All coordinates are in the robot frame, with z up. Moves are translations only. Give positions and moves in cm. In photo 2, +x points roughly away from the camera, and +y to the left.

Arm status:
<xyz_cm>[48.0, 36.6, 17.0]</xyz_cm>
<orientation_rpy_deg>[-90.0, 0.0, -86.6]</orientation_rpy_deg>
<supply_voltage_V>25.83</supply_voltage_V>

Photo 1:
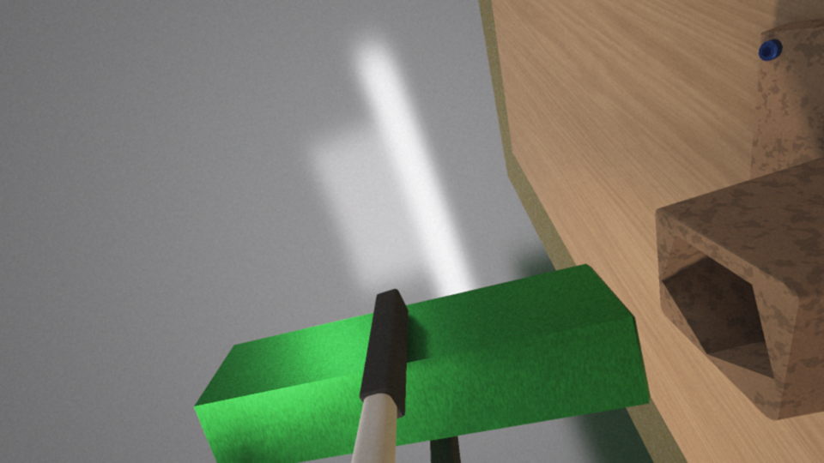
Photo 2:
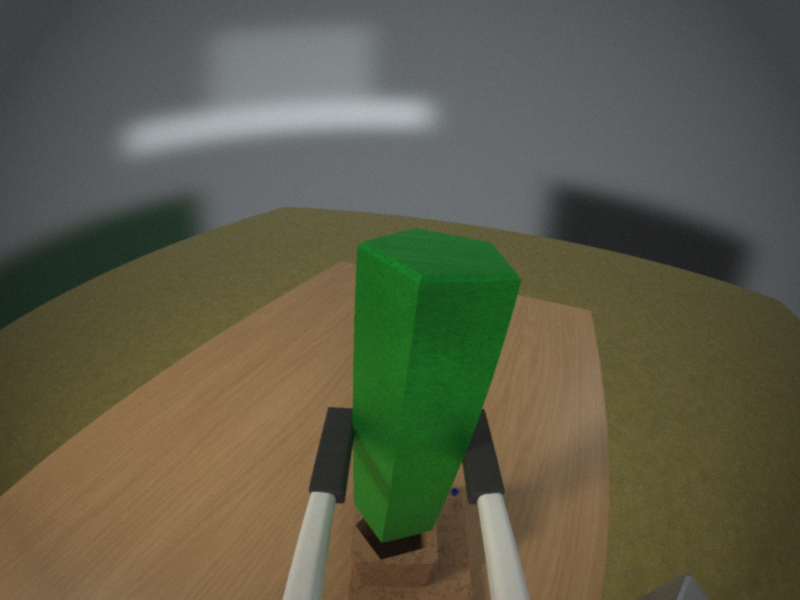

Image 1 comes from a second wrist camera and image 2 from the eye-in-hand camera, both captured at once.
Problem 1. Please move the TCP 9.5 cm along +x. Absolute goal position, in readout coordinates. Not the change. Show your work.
Now at [48.0, 36.6, 17.0]
Move by [9.5, 0.0, 0.0]
x: 48.0 + 9.5 = 57.5
y: 36.6 + 0.0 = 36.6
z: 17.0 + 0.0 = 17.0
Answer: [57.5, 36.6, 17.0]
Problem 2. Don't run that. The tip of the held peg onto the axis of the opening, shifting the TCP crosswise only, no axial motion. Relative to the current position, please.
[0.1, 0.1, 0.0]
